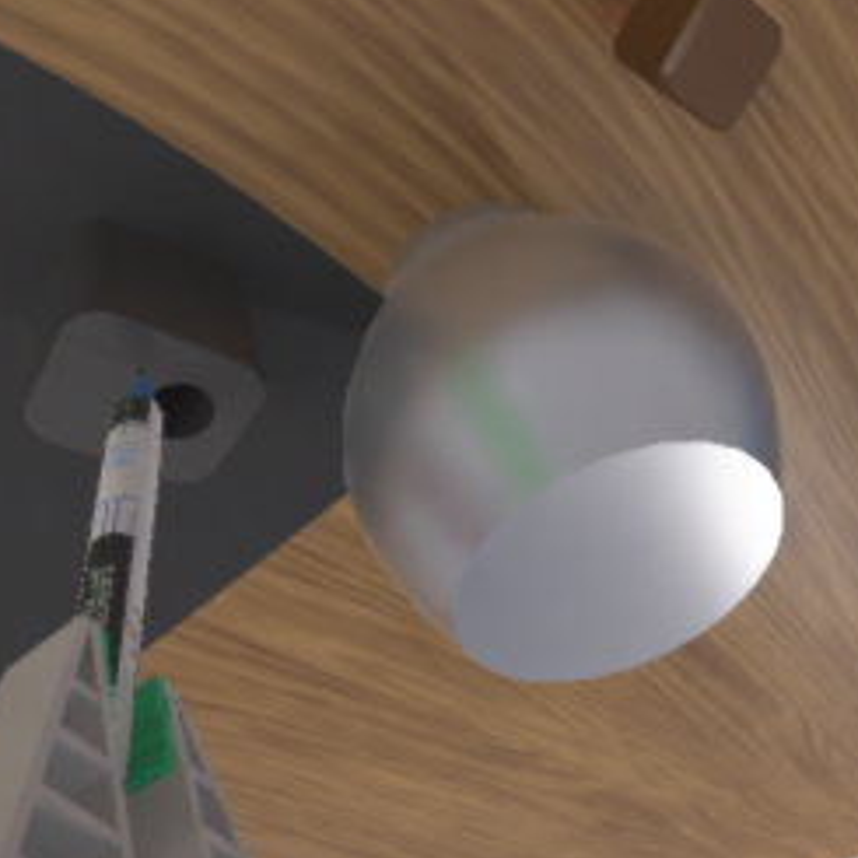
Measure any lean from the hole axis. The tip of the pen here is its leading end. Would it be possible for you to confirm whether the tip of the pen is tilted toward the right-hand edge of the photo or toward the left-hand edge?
It is tilted toward the right-hand edge.
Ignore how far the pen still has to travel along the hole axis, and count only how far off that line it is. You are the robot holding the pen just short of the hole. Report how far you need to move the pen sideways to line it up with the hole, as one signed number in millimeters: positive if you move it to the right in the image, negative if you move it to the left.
+7 mm
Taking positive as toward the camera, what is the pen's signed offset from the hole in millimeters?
+13 mm
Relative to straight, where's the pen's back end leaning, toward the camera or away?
It's leaning toward the camera.
